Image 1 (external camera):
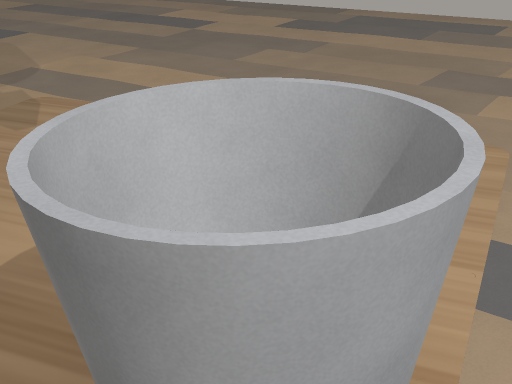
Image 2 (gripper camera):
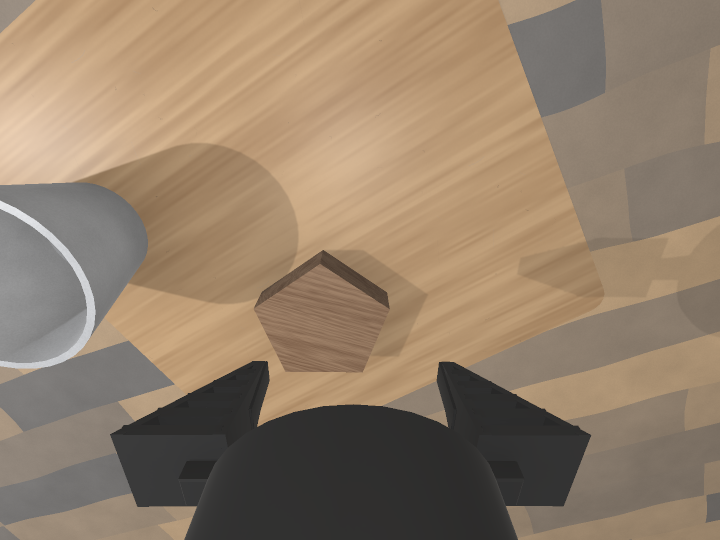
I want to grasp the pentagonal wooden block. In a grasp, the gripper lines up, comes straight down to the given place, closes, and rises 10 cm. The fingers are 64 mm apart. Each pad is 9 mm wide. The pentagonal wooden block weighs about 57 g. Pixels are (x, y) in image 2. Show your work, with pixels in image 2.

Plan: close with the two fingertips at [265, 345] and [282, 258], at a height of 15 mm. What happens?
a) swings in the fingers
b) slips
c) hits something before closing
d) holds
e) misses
Way in: clear.
The fingers overlap it by 7 mm from their tips.
They meet a corner or a slope.
That's too steep for friction to hold.
Answer: b
